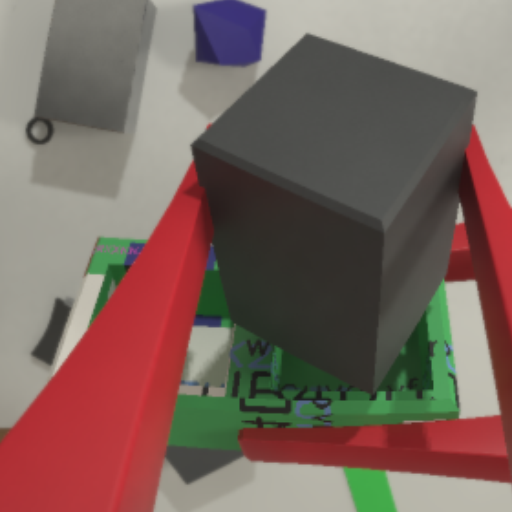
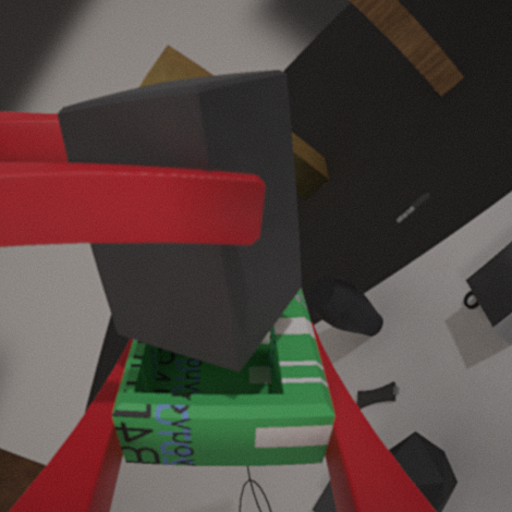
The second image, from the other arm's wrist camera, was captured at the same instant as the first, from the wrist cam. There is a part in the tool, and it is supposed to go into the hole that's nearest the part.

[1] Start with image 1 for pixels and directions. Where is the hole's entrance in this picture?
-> (351, 328)

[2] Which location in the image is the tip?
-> (341, 301)

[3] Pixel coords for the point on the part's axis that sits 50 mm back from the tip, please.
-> (340, 165)

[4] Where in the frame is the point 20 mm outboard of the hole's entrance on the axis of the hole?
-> (352, 278)

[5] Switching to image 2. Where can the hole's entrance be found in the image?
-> (210, 346)

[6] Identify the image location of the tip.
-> (212, 313)

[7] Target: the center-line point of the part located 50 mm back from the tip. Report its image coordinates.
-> (183, 139)

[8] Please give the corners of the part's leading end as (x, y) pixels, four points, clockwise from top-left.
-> (124, 335), (195, 273), (296, 292), (237, 371)

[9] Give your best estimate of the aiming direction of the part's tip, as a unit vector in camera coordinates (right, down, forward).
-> [0.12, 0.87, 0.48]

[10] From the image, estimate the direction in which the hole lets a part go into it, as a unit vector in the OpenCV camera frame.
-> [0.00, 0.87, 0.49]

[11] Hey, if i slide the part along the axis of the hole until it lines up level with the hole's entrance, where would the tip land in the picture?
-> (213, 341)

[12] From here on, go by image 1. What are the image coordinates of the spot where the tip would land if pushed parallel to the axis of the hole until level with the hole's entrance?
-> (341, 325)

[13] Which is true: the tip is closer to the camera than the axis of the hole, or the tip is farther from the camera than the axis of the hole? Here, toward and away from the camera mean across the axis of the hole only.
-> farther

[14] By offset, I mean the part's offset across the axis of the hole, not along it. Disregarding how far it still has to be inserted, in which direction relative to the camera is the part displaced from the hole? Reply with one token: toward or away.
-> away

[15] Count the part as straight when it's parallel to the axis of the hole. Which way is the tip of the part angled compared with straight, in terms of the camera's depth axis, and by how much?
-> Away from the camera, 7°

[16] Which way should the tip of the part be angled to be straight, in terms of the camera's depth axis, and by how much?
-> Toward the camera, 7°

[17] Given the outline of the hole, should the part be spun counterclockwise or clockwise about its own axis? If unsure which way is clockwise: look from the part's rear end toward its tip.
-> counterclockwise

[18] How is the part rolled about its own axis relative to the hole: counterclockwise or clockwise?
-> clockwise

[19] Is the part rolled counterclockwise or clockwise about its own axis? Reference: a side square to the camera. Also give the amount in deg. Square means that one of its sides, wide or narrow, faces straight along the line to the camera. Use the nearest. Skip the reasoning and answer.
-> clockwise, 31 deg

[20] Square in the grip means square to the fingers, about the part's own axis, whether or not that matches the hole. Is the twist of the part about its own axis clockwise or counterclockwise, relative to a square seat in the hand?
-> clockwise

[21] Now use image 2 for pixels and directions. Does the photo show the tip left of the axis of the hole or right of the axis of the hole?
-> right
